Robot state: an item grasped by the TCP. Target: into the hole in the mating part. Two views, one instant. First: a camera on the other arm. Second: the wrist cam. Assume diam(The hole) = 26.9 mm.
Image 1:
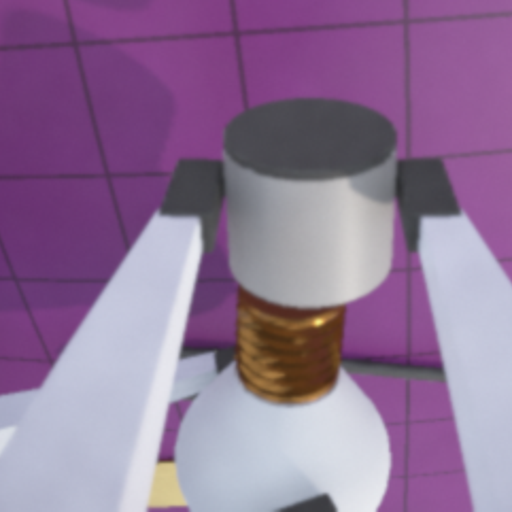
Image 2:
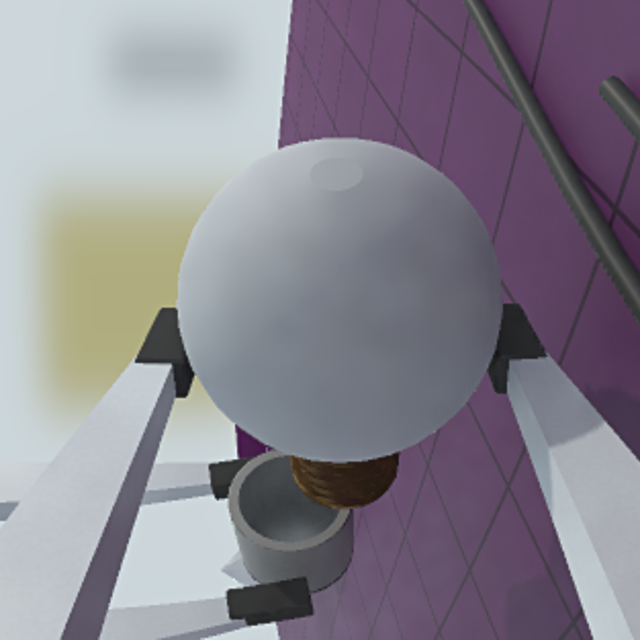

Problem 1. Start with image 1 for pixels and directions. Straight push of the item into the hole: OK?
No. Swing the item's back end 3° right, pivoting on its leading end. Move the item 4 mm right and 14 mm closer to the camera. Then guide it straight in.
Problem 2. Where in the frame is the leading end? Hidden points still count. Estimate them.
[292, 288]
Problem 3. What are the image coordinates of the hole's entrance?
[310, 259]
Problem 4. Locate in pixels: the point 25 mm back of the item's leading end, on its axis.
[287, 368]
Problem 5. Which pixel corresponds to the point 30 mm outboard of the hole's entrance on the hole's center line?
[310, 367]
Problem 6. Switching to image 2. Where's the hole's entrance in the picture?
[290, 497]
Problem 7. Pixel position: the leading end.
[345, 464]
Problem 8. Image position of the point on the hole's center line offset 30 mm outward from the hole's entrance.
[281, 431]
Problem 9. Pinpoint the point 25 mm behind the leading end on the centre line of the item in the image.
[343, 407]
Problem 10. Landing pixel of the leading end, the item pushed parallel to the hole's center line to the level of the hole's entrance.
[345, 501]
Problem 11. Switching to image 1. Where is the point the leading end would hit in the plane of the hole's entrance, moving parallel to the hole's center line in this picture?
[291, 223]
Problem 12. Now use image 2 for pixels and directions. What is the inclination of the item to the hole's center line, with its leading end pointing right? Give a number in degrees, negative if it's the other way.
0
